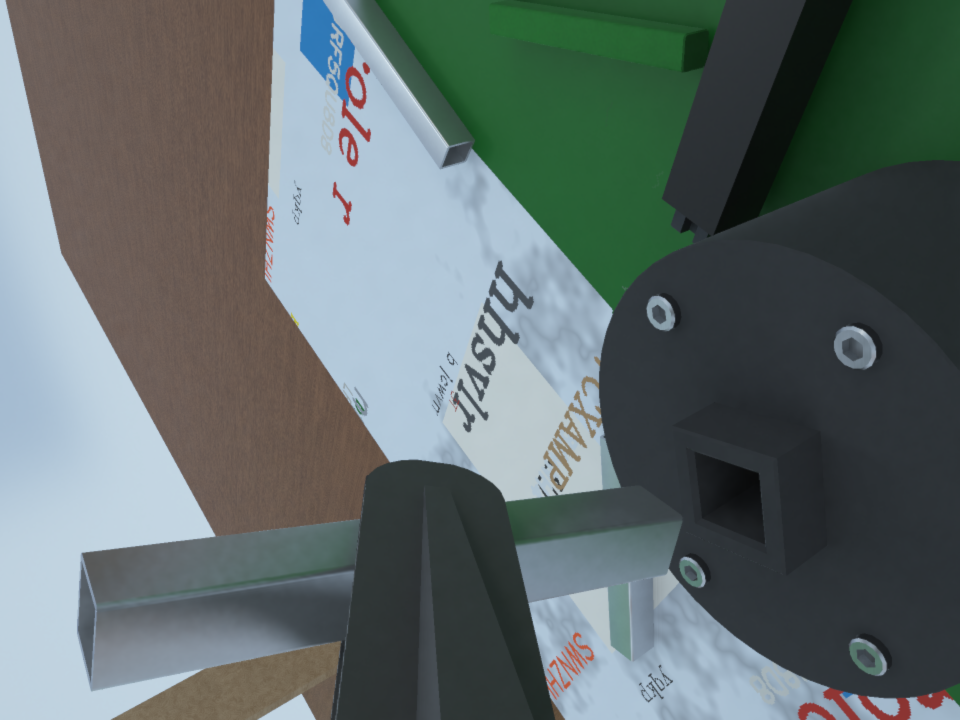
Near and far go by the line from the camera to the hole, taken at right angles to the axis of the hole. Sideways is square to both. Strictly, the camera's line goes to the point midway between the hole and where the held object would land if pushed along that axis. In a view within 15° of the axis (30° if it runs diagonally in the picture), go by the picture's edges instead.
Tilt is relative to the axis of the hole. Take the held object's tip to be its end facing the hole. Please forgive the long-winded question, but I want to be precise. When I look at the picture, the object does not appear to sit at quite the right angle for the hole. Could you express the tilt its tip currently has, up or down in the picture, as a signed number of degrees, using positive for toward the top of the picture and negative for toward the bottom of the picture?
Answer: -16.1°

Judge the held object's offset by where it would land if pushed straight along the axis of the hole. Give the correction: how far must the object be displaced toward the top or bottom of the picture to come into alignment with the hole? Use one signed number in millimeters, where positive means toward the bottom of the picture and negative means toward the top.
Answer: +2.0 mm

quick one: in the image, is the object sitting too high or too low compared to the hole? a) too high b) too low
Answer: a

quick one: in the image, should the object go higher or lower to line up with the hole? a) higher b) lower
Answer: b

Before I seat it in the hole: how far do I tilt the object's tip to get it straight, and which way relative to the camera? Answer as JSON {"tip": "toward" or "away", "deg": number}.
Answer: {"tip": "toward", "deg": 10.9}

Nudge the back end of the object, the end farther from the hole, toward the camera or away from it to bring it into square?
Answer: Away from it

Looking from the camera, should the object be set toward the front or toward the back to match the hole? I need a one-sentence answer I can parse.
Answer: It should be set toward the front.

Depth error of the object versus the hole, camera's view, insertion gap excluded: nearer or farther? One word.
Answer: farther

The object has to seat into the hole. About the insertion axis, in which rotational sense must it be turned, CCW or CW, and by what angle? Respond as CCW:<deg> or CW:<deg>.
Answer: CCW:10.5

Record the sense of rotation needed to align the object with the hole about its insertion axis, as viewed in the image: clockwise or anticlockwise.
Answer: anticlockwise
